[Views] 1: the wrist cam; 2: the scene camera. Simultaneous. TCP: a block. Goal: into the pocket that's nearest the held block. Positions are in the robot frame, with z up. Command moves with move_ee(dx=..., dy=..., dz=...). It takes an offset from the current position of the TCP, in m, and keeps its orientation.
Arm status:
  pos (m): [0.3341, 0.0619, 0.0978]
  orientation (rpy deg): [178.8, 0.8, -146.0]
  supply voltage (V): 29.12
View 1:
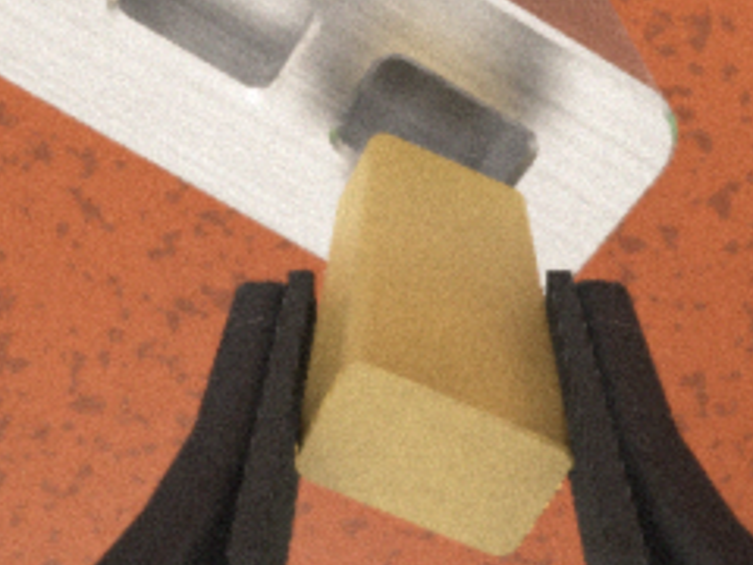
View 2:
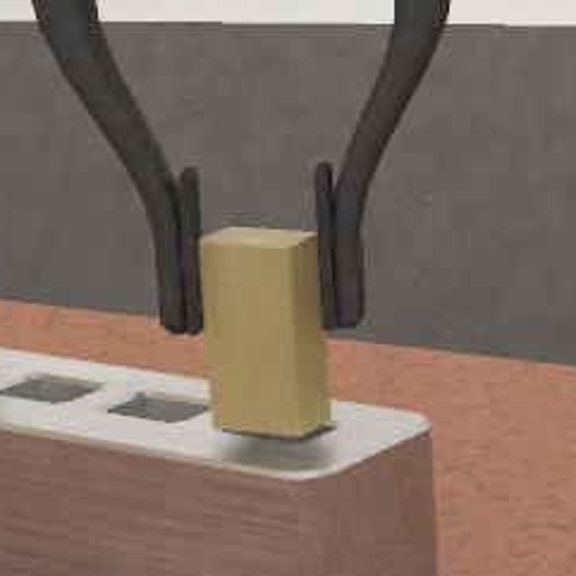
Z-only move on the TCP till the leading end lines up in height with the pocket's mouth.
move_ee(dx=0.0000, dy=0.0000, dz=-0.0026)
